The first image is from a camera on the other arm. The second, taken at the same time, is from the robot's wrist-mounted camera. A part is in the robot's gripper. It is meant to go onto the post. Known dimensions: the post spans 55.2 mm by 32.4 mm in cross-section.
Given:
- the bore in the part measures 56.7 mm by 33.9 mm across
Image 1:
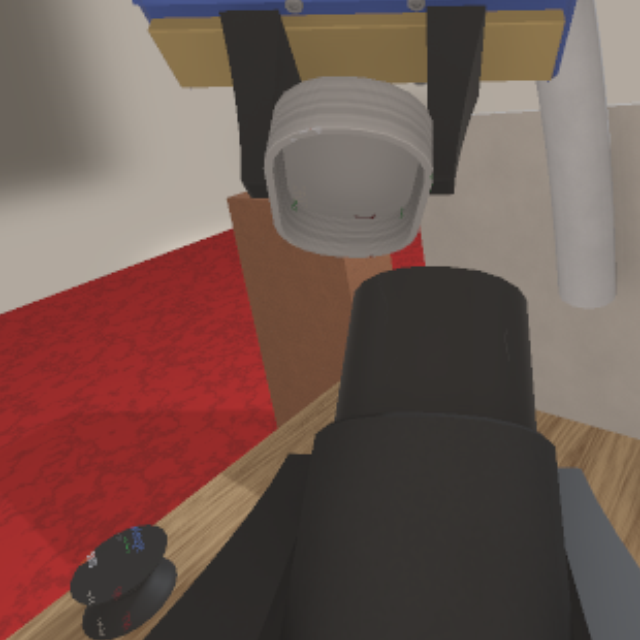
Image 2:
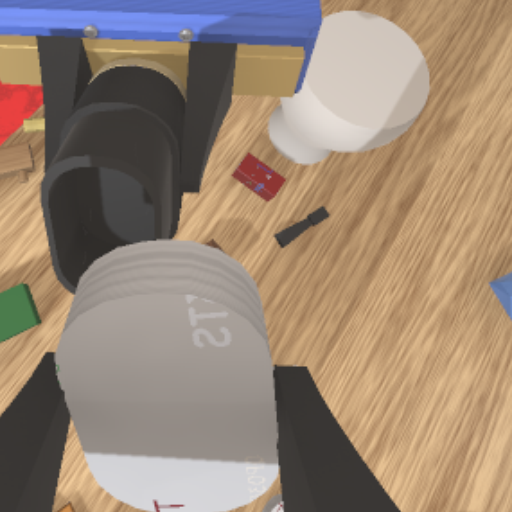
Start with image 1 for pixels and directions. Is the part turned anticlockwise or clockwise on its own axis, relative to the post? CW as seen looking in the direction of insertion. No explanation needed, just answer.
Anticlockwise
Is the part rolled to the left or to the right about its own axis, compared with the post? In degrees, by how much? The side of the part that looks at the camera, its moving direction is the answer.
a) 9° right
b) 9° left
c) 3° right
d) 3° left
a
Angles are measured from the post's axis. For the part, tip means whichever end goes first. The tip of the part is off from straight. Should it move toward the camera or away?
toward
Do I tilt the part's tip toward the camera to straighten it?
Yes.
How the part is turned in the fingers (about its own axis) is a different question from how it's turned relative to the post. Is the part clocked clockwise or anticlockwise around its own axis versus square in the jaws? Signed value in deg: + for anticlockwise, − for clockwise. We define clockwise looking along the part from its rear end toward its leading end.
10
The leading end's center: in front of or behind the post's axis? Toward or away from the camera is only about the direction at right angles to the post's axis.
Behind
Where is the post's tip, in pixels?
(438, 336)
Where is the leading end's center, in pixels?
(348, 205)
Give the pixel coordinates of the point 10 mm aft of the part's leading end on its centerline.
(351, 171)
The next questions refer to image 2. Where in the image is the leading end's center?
(176, 355)
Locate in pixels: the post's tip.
(103, 239)
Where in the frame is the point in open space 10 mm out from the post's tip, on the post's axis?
(94, 266)
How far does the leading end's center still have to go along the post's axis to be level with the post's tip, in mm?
32.5 mm
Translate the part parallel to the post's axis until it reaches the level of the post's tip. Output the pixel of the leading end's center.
(188, 245)
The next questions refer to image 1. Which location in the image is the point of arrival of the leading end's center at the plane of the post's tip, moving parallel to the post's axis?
(325, 331)
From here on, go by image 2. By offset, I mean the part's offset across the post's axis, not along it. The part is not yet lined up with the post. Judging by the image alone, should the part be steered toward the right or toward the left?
Toward the left
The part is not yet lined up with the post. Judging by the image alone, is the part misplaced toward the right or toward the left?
Toward the right
